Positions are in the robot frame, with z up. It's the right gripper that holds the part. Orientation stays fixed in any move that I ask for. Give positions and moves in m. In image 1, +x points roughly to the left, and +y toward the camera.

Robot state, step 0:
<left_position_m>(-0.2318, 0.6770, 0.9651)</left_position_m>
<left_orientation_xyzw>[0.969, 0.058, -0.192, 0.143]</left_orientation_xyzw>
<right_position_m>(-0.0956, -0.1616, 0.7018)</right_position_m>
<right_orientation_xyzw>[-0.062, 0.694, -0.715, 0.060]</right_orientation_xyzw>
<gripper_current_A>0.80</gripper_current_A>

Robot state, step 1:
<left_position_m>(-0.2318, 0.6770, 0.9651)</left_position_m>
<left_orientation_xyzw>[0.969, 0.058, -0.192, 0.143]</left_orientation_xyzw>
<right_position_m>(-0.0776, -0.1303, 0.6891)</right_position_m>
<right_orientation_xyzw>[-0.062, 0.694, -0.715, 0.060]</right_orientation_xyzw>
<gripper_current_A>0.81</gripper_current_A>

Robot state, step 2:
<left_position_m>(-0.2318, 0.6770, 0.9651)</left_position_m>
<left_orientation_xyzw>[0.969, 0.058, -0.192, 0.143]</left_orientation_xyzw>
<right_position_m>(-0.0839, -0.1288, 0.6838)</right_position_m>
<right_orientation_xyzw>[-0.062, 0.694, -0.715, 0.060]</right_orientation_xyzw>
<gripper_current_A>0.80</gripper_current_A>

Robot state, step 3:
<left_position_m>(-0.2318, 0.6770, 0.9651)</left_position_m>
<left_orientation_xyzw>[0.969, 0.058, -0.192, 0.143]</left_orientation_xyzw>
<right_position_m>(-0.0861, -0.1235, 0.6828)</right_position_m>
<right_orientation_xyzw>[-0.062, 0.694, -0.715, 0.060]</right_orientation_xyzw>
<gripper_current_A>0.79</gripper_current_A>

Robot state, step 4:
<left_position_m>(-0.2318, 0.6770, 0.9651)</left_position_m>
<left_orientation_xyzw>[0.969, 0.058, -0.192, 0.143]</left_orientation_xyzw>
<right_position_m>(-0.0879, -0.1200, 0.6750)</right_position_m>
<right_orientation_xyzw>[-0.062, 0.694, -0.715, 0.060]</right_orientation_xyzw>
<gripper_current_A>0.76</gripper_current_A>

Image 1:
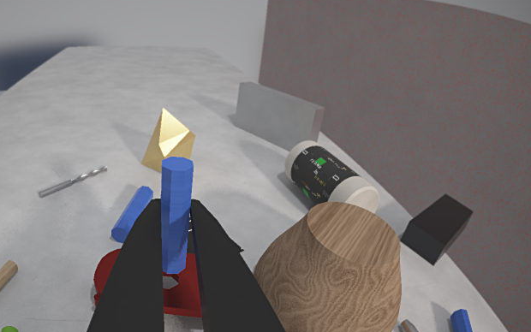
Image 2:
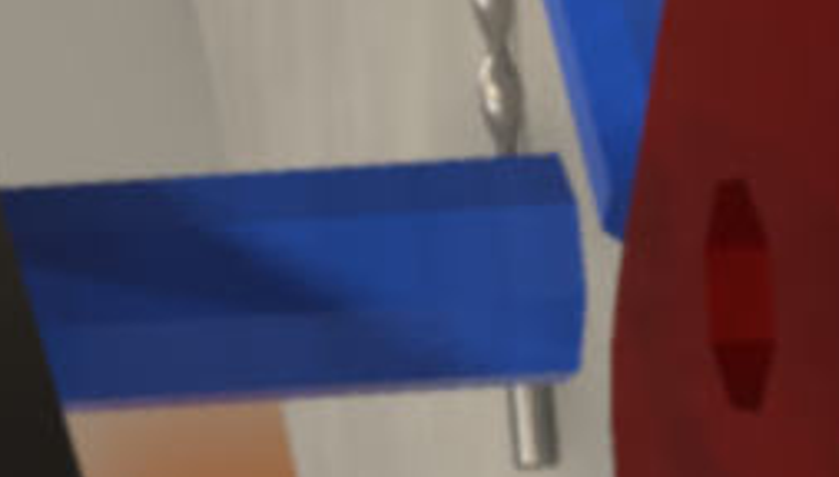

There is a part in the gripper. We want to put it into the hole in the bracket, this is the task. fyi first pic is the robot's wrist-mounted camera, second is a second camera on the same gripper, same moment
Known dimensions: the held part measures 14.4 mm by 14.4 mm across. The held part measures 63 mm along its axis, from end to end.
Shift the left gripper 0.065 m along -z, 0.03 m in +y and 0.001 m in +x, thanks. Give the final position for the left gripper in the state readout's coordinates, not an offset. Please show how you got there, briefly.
Now at (-0.2318, 0.6770, 0.9651)
Move by (0.0010, 0.0300, -0.0650)
x: -0.2318 + 0.0010 = -0.2308
y: 0.6770 + 0.0300 = 0.7070
z: 0.9651 - 0.0650 = 0.9001
=> (-0.2308, 0.7070, 0.9001)
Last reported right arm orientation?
[-0.062, 0.694, -0.715, 0.060]
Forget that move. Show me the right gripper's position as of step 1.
(-0.0776, -0.1303, 0.6891)
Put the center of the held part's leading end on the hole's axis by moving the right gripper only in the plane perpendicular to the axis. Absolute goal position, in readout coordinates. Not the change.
(-0.0846, -0.1198, 0.6750)
